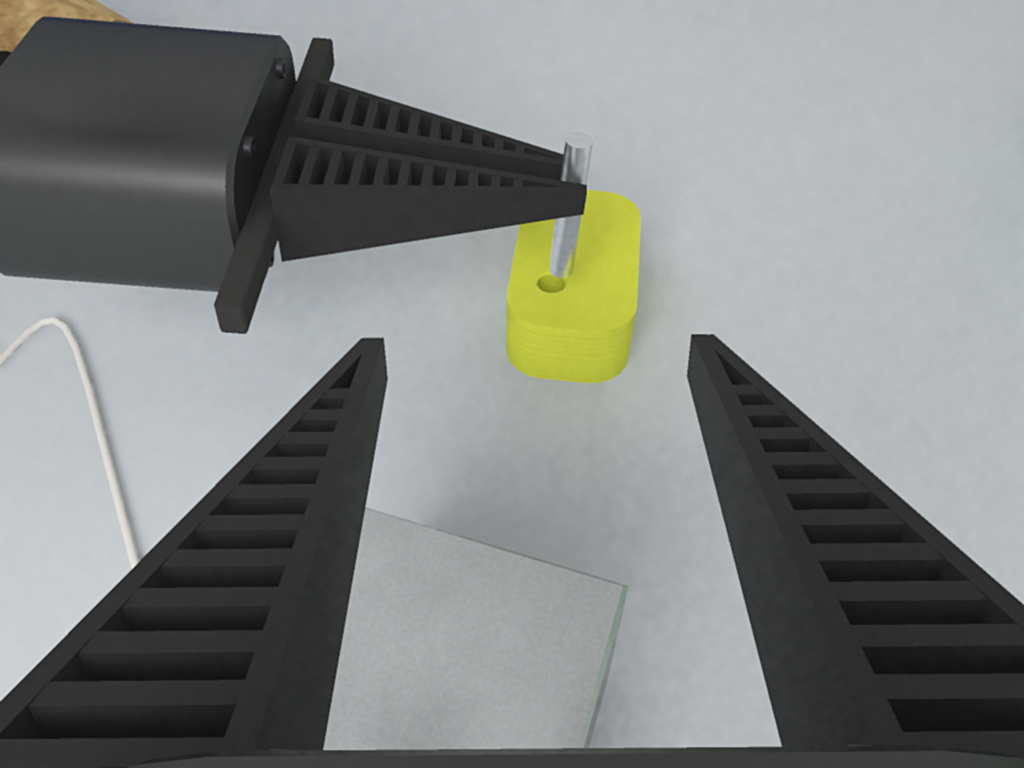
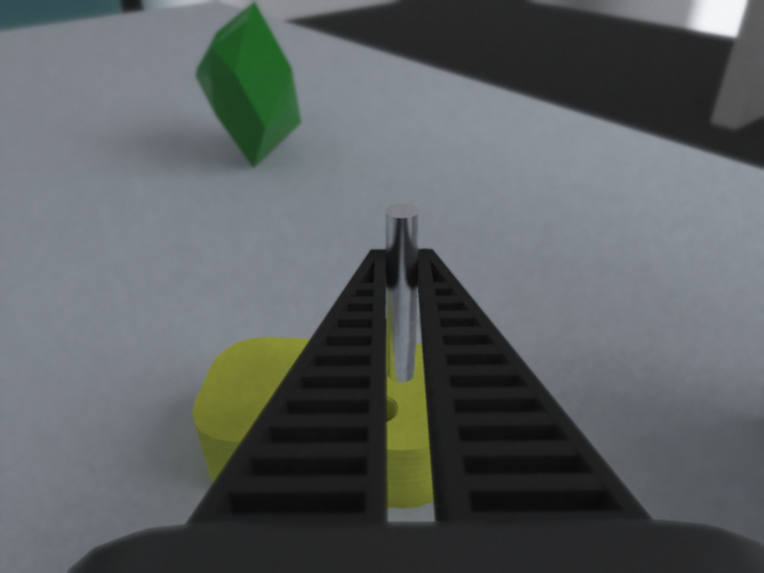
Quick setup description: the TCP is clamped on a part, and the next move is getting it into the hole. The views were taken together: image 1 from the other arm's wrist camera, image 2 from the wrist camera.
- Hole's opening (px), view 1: [551, 282]
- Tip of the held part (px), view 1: [560, 269]
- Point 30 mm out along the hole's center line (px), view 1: [556, 195]
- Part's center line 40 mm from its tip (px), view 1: [578, 145]
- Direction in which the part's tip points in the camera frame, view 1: [-0.07, 0.66, 0.75]
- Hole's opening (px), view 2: [379, 408]
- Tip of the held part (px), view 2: [401, 372]
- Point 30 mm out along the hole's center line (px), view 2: [375, 308]
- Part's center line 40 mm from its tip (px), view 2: [402, 217]
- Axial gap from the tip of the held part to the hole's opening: 9.4 mm
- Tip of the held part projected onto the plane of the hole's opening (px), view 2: [401, 401]
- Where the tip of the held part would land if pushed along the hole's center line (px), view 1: [559, 295]

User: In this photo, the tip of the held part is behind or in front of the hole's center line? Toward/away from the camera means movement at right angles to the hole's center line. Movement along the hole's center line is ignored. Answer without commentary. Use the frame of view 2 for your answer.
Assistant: Behind

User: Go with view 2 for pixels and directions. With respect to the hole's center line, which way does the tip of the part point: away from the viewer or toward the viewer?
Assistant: Toward

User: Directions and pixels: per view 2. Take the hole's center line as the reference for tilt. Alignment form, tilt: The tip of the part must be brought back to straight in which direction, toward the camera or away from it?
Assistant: The tip must be brought back 3° away from the camera.

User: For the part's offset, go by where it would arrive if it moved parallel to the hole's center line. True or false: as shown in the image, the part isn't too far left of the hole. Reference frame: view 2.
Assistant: True

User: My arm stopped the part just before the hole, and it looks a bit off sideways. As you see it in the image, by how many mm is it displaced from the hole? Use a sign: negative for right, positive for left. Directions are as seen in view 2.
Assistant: -5.4 mm
